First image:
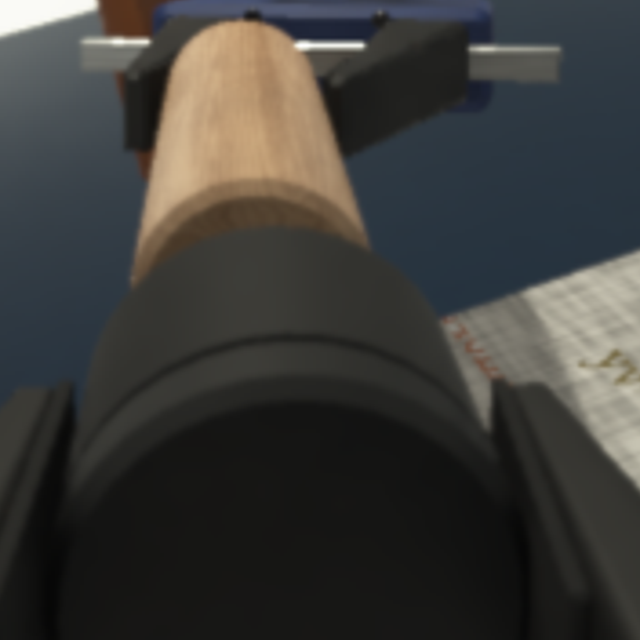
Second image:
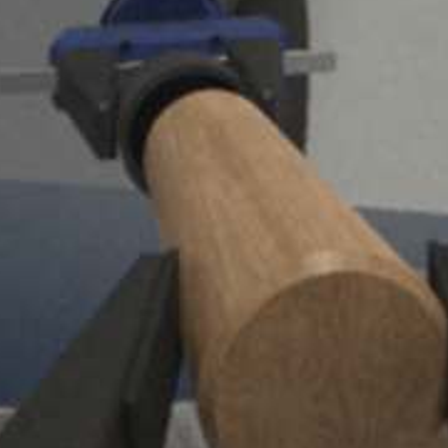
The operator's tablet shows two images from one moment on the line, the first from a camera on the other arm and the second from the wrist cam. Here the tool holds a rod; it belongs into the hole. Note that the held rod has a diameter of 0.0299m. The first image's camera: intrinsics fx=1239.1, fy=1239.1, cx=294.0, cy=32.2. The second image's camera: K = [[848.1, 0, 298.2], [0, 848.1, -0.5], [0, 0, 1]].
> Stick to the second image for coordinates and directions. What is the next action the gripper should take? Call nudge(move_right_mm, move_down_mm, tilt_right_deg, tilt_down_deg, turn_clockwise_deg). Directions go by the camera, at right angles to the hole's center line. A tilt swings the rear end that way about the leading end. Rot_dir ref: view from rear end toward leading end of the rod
nudge(-1.0, 1.3, 0, 0, 0)
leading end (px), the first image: [255, 302]
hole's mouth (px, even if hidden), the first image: [273, 402]
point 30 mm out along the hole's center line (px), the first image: [262, 287]
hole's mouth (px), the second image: [194, 138]
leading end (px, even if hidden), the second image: [210, 153]
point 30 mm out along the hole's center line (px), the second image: [210, 168]
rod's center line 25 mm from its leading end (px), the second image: [226, 184]
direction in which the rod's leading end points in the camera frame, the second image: [-0.23, -0.07, 0.97]
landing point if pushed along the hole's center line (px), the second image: [198, 132]
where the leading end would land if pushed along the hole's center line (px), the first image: [262, 391]
